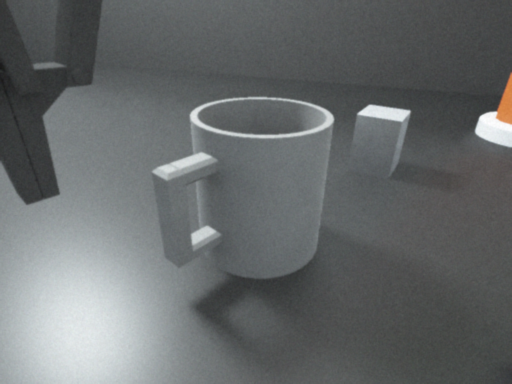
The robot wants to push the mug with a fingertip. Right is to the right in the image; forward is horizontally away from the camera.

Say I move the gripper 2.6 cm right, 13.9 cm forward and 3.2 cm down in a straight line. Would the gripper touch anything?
No
